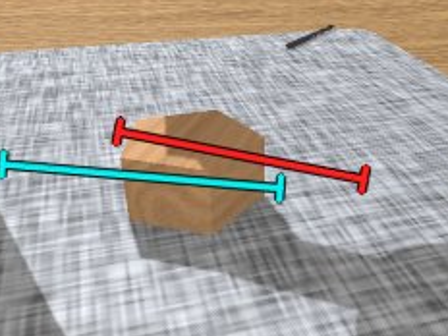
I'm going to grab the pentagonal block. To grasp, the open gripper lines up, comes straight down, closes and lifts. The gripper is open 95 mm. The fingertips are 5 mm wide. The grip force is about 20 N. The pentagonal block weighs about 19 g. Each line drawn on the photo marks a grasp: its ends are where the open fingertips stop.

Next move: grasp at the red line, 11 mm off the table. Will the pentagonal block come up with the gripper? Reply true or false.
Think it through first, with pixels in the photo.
Open fingertips: [118, 131] and [363, 179]
Way in: clear.
The fingers overlap it by 12 mm from their tips.
They meet a corner or a slope.
That's too steep for friction to hold.
Answer: false
